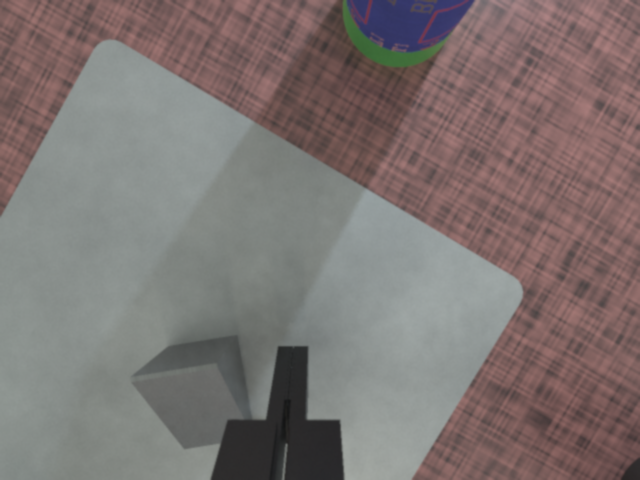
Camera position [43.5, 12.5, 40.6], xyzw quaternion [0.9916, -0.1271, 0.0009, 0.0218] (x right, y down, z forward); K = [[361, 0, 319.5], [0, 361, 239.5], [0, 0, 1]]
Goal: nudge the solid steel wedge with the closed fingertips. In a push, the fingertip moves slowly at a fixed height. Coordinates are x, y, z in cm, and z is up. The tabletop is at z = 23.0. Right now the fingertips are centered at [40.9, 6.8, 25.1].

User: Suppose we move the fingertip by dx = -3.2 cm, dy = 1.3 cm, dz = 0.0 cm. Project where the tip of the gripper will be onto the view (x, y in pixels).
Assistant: [215, 357]

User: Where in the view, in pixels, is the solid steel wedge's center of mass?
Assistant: [201, 387]

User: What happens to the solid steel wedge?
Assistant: It slides, and turns counterclockwise by about 15° (seen from above).

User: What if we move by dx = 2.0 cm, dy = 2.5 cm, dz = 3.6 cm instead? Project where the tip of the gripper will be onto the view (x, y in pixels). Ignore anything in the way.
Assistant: [325, 323]

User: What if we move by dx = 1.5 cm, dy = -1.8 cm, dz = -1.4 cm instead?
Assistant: [335, 382]
